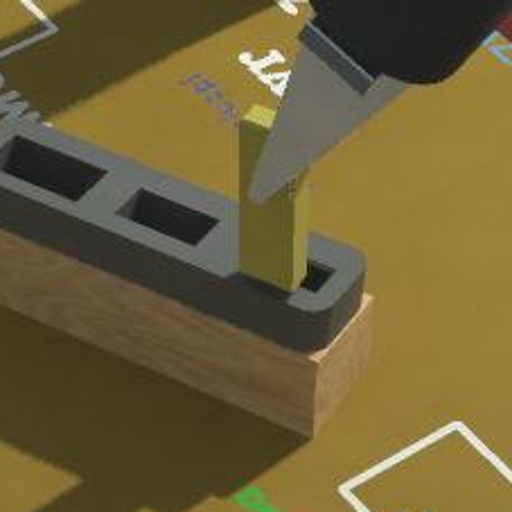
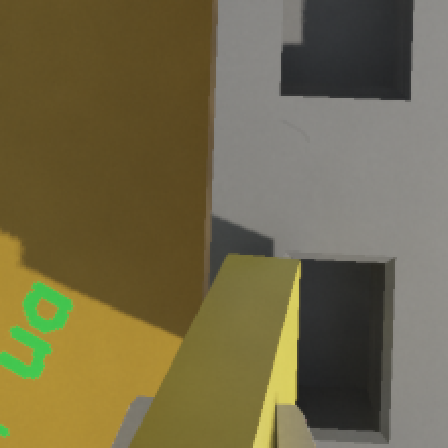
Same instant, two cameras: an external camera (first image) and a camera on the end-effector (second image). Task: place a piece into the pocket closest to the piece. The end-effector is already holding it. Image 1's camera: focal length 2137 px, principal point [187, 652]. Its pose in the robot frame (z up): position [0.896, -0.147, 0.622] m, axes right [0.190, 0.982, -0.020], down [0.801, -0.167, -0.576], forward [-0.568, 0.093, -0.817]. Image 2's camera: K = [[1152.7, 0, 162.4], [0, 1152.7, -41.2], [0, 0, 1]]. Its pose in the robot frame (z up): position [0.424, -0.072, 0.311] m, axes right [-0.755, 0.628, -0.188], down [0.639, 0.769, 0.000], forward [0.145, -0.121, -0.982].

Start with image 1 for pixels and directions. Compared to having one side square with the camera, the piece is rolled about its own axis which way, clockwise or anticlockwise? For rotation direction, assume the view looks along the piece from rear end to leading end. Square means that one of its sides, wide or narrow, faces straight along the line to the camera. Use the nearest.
clockwise
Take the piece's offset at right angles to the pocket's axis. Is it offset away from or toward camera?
Toward
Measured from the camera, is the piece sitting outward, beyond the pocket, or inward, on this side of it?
Inward
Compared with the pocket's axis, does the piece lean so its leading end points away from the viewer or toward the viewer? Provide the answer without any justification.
away
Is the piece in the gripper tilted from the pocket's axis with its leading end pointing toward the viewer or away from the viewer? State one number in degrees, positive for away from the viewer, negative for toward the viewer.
6
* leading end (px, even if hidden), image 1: [272, 275]
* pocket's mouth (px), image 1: [294, 268]
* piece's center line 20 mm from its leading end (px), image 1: [273, 223]
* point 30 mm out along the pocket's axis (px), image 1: [303, 183]
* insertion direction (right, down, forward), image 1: [-0.05, 0.66, 0.75]
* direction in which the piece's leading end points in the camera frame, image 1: [0.02, 0.58, 0.81]
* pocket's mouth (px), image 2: [336, 347]
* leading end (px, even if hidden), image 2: [262, 329]
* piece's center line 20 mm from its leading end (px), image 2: [242, 392]
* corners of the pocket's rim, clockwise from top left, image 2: [293, 260], [386, 264], [380, 435], [287, 429]
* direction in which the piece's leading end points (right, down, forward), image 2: [0.18, 0.01, 0.98]
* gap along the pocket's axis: 2.2 mm
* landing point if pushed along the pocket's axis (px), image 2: [261, 323]
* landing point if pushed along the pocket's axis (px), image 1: [272, 281]
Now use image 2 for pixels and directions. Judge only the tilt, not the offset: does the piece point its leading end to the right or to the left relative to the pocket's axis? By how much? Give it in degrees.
7° right
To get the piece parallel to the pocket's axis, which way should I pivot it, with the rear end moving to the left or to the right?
right
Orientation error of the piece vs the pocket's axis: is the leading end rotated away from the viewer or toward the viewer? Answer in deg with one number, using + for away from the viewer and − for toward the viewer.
2
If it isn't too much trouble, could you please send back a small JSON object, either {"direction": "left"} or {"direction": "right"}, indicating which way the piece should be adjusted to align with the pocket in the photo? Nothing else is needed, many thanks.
{"direction": "right"}
